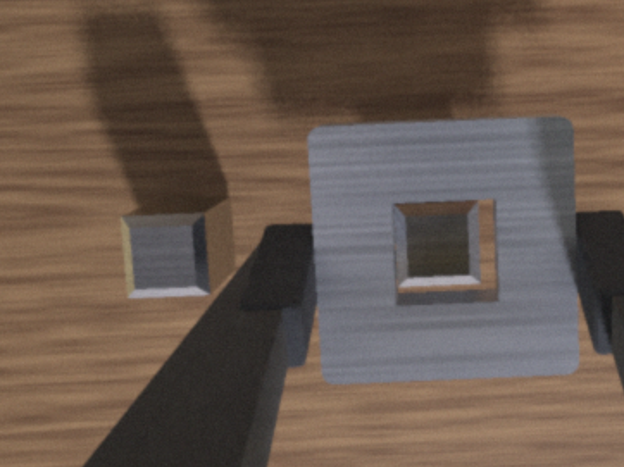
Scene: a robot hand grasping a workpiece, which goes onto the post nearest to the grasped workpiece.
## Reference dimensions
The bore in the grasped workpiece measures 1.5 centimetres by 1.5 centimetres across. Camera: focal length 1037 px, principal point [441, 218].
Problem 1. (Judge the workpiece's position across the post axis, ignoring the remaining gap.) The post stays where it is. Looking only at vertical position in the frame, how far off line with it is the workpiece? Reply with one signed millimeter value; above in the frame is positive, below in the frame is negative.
+0.9 mm

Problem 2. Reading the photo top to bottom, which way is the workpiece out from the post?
Toward the top

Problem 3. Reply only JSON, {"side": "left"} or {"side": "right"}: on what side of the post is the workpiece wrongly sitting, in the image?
{"side": "right"}
